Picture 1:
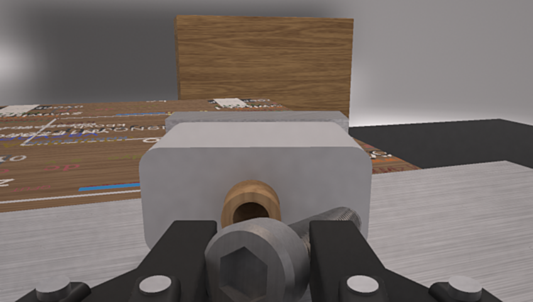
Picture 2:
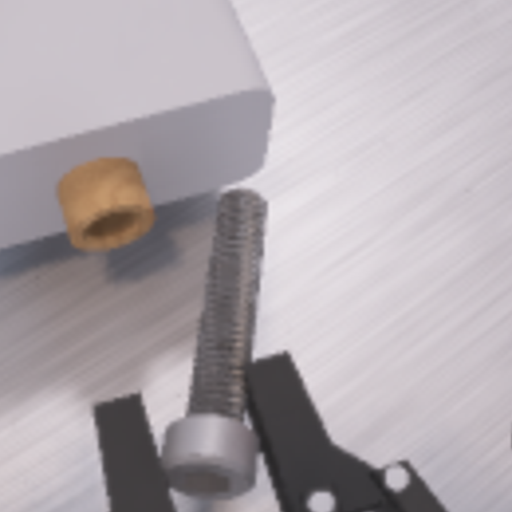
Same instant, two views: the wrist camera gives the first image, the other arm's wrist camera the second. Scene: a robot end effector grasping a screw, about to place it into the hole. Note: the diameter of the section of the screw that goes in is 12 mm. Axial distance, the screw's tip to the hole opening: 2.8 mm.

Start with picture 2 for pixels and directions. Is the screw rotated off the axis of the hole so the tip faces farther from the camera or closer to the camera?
farther

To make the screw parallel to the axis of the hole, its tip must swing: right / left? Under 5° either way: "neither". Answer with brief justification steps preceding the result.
Tip at [243, 203]
50 mm back along its center line: [219, 383]
If it were straight, that would be at [320, 398]
The difference has a component of 91.1 px left
At about 4.81 px/mm, that's 91.1 / 4.81 = 18.9 mm
Its rear end leans asin(18.9 / 50) = 22° that way, so its tip points right
Answer: left

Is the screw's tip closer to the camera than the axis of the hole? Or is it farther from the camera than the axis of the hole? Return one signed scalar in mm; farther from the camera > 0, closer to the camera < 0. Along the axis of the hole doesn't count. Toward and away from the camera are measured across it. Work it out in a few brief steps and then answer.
Picture 2: tip at [243, 203], hole at [112, 228]
Picture 1: tip at [344, 224], hole at [251, 220]
Let g be the gap along the axis, d the offset away from picture 2's camera, and s the offset to the right in picture 2
s ≈ 30.6 mm
In picture 2 it looks 3.8 mm out along the axis: 0.89 g + 0.45 d - 0.04 s = 3.8
In picture 1 it looks -0.5 mm out along the axis: 0.4 g + 0.89 d - 0.21 s = -0.5
Solving: g = 2.9 mm, d = 5.3 mm
Answer: 5.3

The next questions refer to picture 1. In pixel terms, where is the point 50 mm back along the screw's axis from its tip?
[289, 252]

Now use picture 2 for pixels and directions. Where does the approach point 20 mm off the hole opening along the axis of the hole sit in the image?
[137, 305]

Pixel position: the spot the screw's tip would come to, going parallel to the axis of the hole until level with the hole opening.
[239, 193]

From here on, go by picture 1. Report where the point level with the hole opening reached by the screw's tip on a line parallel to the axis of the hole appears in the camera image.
[342, 220]
